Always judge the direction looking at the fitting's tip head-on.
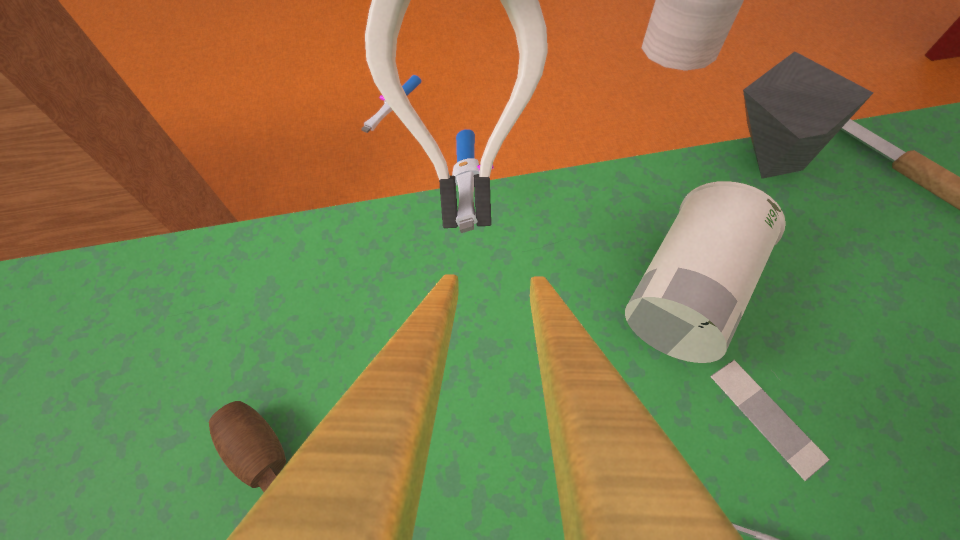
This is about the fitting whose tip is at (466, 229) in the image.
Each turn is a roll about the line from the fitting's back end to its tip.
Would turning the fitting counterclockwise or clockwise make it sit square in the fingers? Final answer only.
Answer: Clockwise
